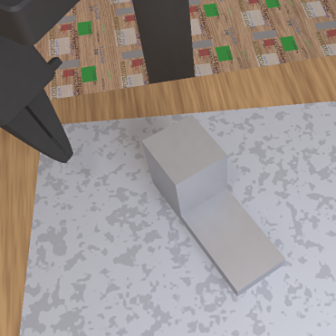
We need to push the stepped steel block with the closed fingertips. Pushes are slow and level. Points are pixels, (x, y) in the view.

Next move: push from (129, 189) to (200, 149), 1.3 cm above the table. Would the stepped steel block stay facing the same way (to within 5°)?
No
